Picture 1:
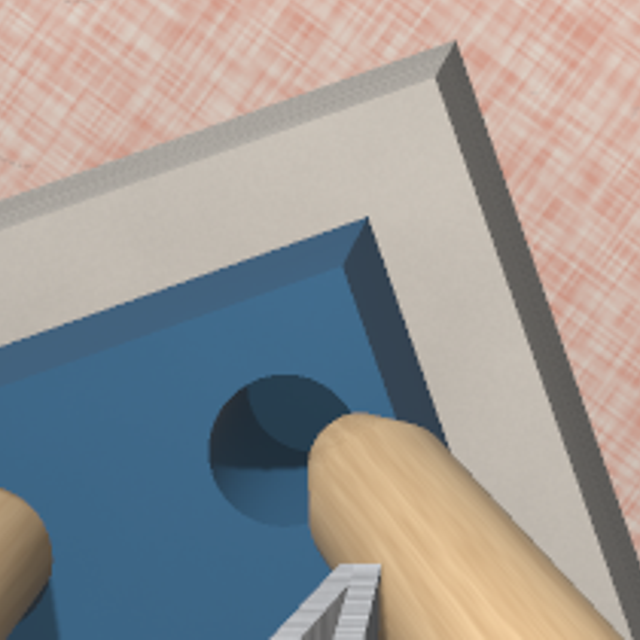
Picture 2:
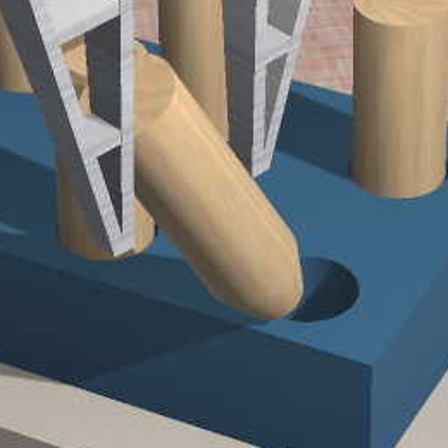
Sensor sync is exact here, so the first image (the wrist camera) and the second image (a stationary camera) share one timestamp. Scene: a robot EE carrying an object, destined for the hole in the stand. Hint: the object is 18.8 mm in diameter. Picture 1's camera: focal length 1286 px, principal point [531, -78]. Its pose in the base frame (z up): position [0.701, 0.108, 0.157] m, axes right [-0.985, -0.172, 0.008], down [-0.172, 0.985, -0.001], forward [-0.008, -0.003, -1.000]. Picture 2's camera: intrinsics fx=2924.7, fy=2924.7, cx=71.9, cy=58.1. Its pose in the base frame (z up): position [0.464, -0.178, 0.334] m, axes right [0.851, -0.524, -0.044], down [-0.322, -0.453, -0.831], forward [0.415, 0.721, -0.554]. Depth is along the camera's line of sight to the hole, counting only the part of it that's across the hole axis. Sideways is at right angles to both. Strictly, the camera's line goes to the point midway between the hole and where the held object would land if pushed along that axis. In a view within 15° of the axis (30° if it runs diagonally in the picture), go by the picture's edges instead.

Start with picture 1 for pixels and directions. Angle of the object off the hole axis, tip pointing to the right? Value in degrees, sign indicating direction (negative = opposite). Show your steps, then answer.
Tip at [350, 456]
30 mm back along its center line: [446, 580]
If it were straight, that would be at [313, 573]
The difference has a component of 129.7 px to the right
At about 9.26 px/mm, that's 129.7 / 9.26 = 14.0 mm
Its tail end leans asin(14.0 / 30) = 28° that way, so its tip points to the left
=> -28
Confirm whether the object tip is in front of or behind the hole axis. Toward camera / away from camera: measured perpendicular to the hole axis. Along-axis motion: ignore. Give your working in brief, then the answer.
Picture 1: tip at [350, 456], hole at [284, 450]
Picture 2: tip at [275, 294], hole at [306, 288]
Let g be the gap along the axis, d the offset away from picture 1's camera, and s the offset to the right in picture 1
s ≈ 8.4 mm
In picture 1 it looks -2.5 mm out along the axis: 0.41 g + 0.91 d - 0.05 s = -2.5
In picture 2 it looks -1.1 mm out along the axis: 0.79 g + 0.56 d - 0.25 s = -1.1
Solving: g = 4.2 mm, d = -4.2 mm
=> In front
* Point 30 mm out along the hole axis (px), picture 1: [234, 562]
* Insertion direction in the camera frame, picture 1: [-0.01, 0.00, 1.00]
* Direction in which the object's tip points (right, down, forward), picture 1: [-0.47, -0.09, 0.88]
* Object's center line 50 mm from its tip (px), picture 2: [162, 144]
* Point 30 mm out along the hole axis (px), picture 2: [306, 161]
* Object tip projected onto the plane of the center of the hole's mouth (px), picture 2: [275, 312]
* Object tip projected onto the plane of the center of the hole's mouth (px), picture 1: [355, 442]
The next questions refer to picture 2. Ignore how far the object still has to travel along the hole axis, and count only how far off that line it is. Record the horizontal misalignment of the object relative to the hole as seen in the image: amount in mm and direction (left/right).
5.9 mm left
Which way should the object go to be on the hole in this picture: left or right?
right
